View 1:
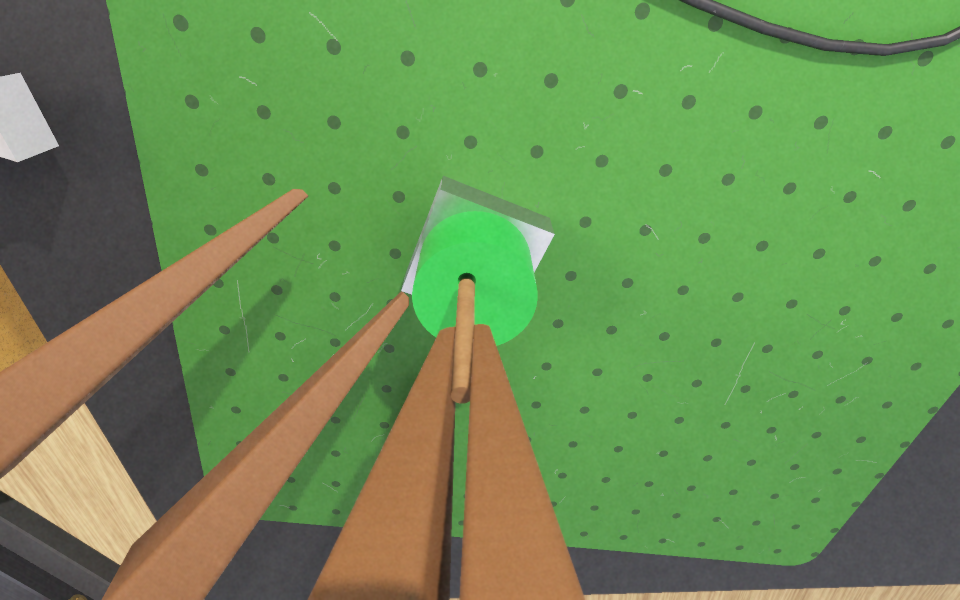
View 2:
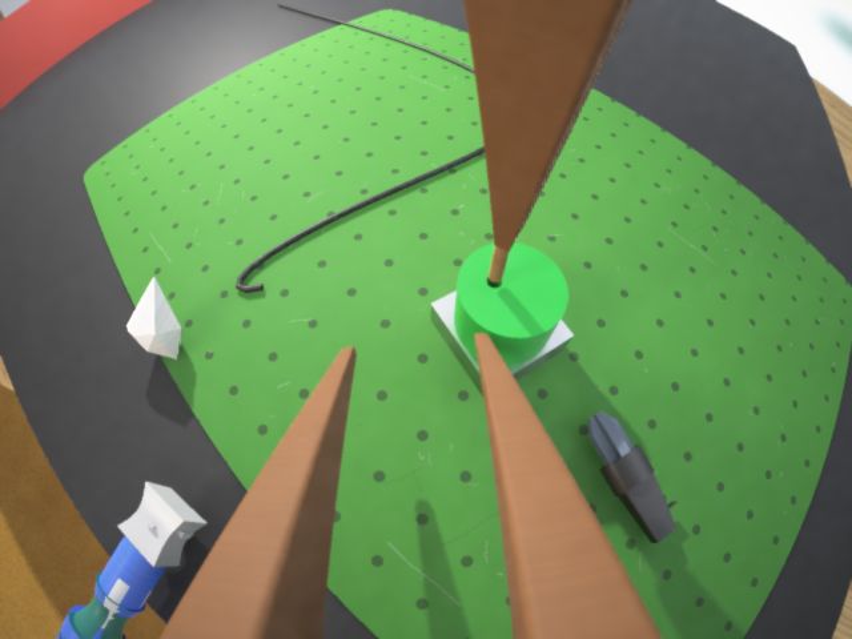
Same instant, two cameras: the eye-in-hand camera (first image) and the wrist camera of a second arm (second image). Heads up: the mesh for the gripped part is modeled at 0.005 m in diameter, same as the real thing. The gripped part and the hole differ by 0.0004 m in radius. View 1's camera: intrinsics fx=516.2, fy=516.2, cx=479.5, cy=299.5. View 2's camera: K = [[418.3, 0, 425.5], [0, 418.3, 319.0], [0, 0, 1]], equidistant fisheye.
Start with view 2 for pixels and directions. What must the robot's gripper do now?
It's lined up and straight, so guide it straight in.
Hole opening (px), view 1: (466, 280)
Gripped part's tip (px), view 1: (466, 286)
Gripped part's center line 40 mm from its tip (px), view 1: (463, 369)
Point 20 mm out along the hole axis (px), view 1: (465, 316)
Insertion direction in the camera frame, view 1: [0.00, -0.53, 0.85]
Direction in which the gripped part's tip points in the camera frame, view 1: [0.00, -0.53, 0.85]
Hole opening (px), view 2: (494, 281)
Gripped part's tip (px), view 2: (495, 276)
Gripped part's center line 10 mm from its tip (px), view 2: (499, 259)
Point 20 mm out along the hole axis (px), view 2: (502, 246)
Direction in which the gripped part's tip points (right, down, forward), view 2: [0.00, 0.48, 0.88]
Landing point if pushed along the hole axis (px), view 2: (494, 281)
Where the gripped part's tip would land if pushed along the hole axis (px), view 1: (466, 280)
